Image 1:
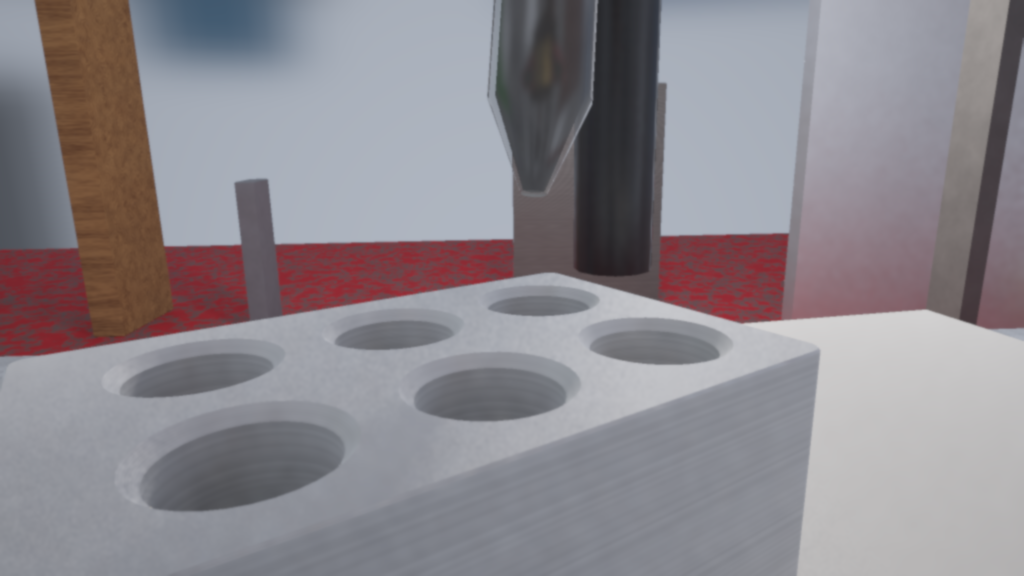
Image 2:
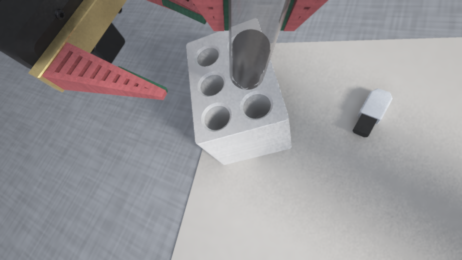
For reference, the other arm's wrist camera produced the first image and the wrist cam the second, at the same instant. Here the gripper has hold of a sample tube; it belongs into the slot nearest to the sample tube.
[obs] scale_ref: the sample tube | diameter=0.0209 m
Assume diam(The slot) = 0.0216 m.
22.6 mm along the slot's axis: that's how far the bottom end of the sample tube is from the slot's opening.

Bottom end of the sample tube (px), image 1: (533, 193)
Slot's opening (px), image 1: (538, 299)
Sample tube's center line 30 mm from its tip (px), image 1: (542, 47)
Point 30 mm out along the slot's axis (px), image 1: (537, 153)
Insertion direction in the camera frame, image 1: [0.01, 0.97, 0.24]
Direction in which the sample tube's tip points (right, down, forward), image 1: [-0.06, 0.99, -0.10]
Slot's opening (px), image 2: (256, 104)
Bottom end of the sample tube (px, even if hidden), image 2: (244, 85)
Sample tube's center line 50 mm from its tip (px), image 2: (251, 41)
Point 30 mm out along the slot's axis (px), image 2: (247, 82)
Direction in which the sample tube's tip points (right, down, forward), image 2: [0.00, 0.20, 0.98]
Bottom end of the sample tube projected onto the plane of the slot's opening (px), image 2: (251, 102)
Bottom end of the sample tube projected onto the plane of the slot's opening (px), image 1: (534, 304)
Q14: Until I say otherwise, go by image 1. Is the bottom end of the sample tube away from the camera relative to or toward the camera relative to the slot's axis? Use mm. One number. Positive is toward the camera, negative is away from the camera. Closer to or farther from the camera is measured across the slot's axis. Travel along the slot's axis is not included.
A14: 4.5
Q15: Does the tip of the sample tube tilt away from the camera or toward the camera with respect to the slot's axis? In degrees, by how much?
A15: Toward, 20°
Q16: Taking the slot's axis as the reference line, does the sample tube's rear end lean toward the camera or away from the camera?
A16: Away
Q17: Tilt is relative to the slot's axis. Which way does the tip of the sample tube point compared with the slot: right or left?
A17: Left
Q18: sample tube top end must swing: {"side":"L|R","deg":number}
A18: {"side":"L","deg":4}
